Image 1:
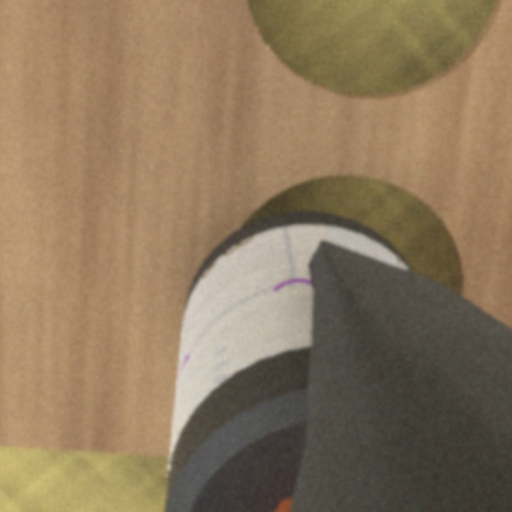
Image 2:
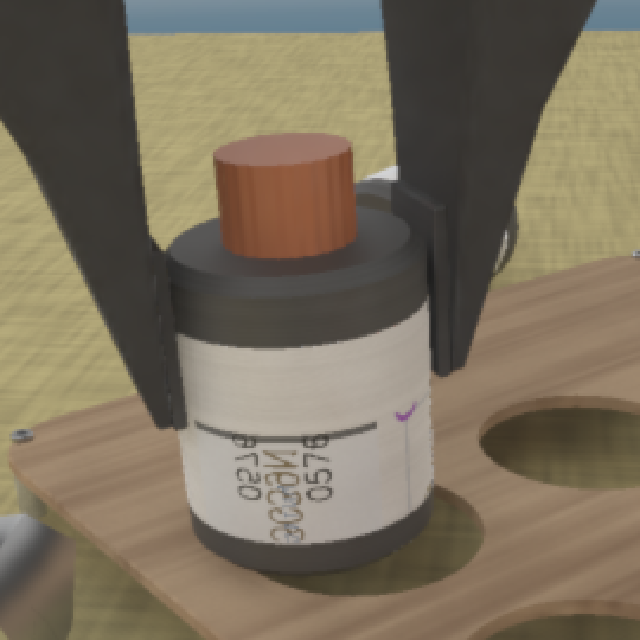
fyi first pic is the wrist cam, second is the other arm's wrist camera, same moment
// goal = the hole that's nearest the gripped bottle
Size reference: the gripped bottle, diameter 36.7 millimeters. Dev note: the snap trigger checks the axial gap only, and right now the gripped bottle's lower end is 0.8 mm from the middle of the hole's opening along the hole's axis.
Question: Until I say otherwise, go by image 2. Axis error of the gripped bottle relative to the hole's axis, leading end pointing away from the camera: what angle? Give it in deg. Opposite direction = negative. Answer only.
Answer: 1
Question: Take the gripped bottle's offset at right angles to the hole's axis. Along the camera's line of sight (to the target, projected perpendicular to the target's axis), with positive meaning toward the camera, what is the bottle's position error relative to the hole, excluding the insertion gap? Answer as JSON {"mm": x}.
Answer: {"mm": -2.3}
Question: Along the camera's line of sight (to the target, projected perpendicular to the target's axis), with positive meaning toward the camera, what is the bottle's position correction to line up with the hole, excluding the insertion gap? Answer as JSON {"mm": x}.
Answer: {"mm": 2.3}
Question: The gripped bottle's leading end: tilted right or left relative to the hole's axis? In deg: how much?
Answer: Right, 2°
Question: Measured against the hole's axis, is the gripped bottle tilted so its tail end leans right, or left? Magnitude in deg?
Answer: Left, 2°
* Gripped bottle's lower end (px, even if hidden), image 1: (302, 315)
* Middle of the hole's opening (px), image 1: (341, 289)
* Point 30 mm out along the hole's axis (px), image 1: (382, 415)
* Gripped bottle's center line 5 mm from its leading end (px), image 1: (305, 333)
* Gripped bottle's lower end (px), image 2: (313, 519)
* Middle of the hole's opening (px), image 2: (359, 529)
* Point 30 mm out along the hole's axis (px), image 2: (354, 342)
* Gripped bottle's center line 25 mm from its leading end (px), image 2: (300, 367)
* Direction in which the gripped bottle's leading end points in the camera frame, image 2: [0.06, 0.88, 0.47]
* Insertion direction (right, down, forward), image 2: [0.03, 0.89, 0.46]
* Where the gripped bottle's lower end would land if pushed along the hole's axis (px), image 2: (313, 523)
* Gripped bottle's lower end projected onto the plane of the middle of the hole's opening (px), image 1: (301, 312)
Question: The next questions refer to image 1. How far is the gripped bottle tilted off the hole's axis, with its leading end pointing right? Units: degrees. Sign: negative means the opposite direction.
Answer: 1
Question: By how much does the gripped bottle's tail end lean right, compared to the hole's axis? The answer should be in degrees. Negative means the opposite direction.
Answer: -1
